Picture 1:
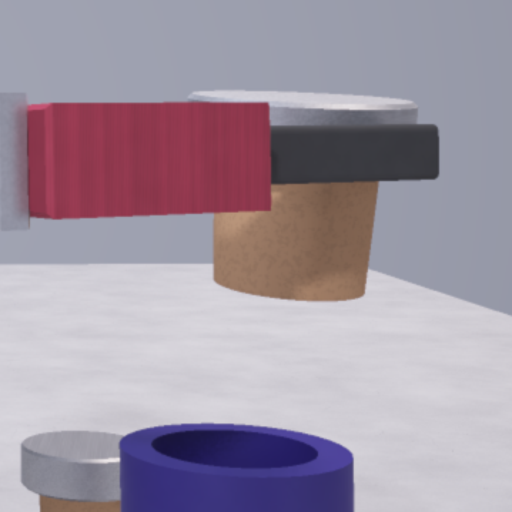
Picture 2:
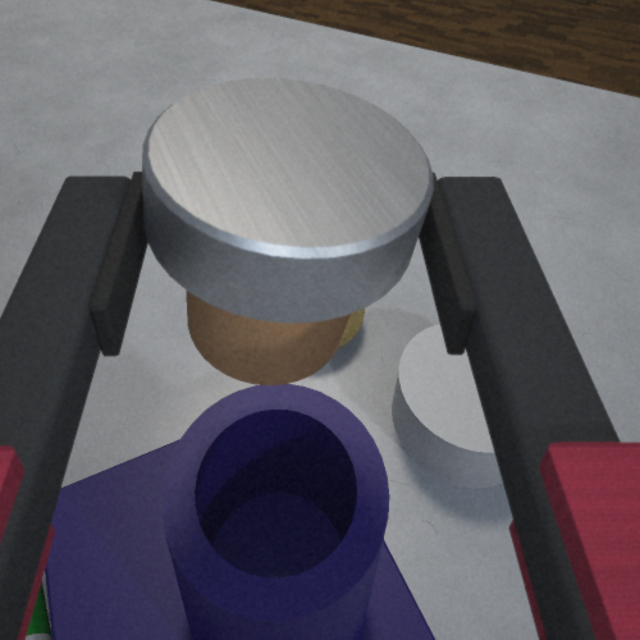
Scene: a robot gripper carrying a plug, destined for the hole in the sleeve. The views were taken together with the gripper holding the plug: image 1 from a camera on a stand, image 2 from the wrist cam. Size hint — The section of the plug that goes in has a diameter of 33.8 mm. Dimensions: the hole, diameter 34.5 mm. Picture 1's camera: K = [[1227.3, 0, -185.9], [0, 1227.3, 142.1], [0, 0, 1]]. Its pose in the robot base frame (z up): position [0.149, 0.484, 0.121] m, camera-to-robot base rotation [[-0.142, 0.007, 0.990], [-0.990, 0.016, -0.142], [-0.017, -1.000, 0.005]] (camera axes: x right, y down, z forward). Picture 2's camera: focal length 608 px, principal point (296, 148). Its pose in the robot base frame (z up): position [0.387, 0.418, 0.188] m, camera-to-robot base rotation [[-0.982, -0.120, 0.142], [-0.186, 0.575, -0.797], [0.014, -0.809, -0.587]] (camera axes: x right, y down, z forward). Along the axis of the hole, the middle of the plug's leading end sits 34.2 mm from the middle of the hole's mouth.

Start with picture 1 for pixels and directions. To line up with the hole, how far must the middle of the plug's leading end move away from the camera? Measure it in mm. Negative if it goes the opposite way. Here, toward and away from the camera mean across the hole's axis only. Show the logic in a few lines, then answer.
Picture 1: bottom at (287, 285), hole at (233, 447)
Picture 2: bottom at (266, 315), hole at (276, 484)
Let g be the gap along the axis, d the offset away from picture 1's camera, and s the offset to the right in picture 1
s ≈ 12.0 mm
In picture 1 it looks 36.1 mm out along the axis: 0.97 g + 0.23 d = 36.1
In picture 2 it looks -1.6 mm across the axis (right is positive): -0.76 d + 0.65 s = -1.6
Solving: g = 34.3 mm, d = 12.4 mm
=> -12.4
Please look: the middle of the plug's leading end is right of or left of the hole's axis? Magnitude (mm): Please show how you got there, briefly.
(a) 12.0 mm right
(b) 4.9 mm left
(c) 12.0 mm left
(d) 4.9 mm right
Bottom at (287, 285), hole at (233, 447)
Gap along the axis ≈ 34.2 mm
Pushed straight in, it lands at (290, 438)
Its miss has a component of 57.9 px right
Scale that way ≈ 4.82 px/mm
Offset = 57.9 / 4.82 = 12.0 mm
=> a
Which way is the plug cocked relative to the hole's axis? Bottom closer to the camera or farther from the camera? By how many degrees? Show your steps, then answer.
If it were straight, the plug would be seen about 84° from end-on
It's seen about 79° from end-on
Its back end leans 84 - 79 = 5° closer to the camera, so its bottom points farther from the camera
=> Farther, 5 deg
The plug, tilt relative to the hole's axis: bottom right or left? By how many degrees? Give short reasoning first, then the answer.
Bottom at (287, 285)
30 mm back along its center line: (295, 152)
If it were straight, that would be at (285, 151)
The difference has a component of 10.5 px right
At about 4.8 px/mm, that's 10.5 / 4.8 = 2.2 mm
Its back end leans asin(2.2 / 30) = 4° that way, so its bottom points left
=> Left, 4 deg
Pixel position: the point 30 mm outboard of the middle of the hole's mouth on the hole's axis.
(230, 310)
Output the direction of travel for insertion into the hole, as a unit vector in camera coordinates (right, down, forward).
[0.02, 1.00, -0.01]
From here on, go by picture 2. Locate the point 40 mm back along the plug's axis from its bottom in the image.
(289, 158)
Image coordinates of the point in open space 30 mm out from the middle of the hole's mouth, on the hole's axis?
(275, 405)
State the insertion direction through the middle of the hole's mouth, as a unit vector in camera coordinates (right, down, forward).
[-0.01, 0.81, 0.59]
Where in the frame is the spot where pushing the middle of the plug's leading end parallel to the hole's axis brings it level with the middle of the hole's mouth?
(268, 409)
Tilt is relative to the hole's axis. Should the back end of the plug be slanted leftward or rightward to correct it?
It should be slanted leftward.
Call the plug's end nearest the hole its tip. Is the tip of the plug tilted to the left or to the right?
The tip is tilted to the left.
